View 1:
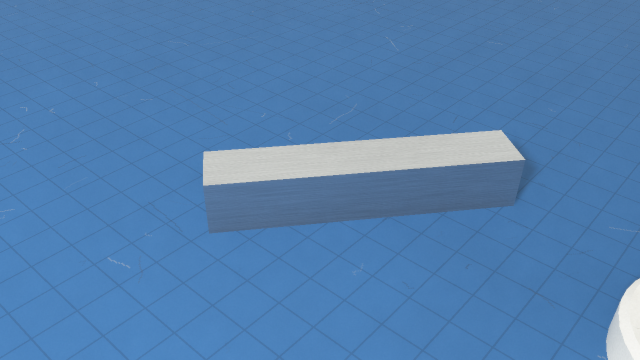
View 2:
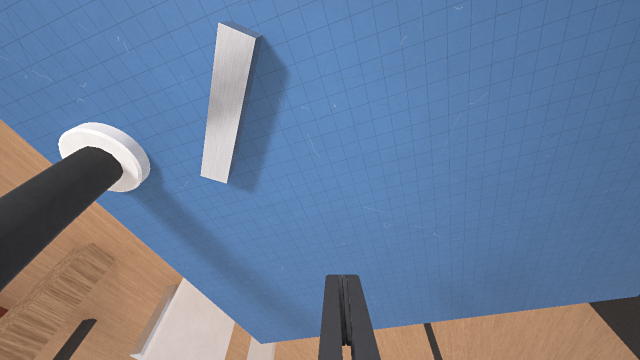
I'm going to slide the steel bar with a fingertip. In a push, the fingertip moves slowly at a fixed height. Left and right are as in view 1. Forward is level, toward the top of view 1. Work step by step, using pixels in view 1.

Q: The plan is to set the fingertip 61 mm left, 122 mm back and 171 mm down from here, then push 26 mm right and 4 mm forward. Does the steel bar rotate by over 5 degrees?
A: Center of mass: (362, 179)
Path: (166, 187) to (219, 183)
The line of the push goes through the center of mass.
That leaves almost no lever to turn it.
Answer: No
